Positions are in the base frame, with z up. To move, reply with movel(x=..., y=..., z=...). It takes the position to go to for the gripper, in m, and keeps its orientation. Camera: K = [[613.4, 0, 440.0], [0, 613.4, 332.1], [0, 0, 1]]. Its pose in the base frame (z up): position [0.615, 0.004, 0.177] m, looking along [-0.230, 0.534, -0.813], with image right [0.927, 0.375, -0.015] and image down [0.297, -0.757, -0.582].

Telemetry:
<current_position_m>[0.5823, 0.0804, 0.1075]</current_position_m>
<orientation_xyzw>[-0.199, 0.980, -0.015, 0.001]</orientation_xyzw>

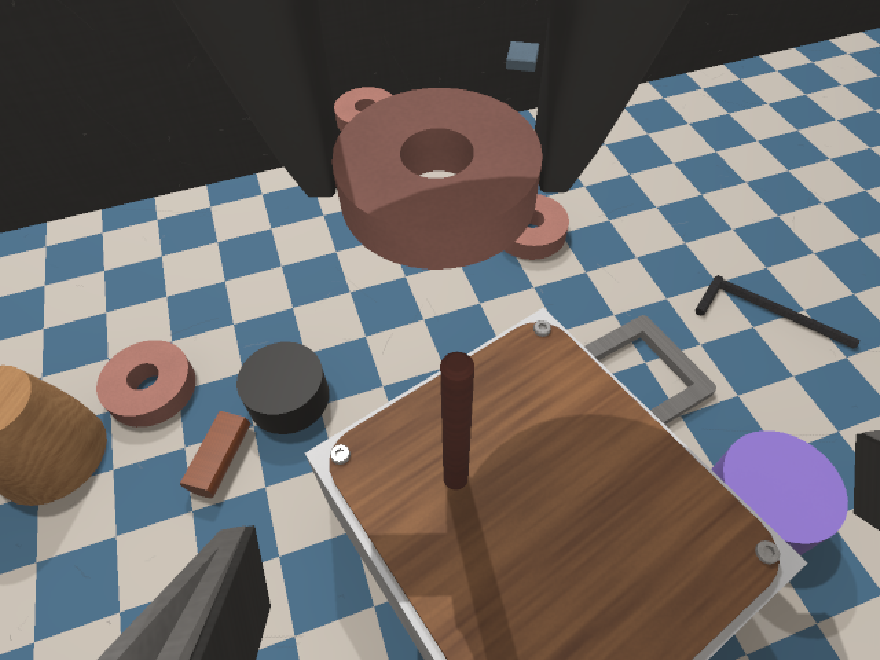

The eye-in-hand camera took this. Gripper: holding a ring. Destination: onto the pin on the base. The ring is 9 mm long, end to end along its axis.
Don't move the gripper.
movel(x=0.5823, y=0.0804, z=0.1075)
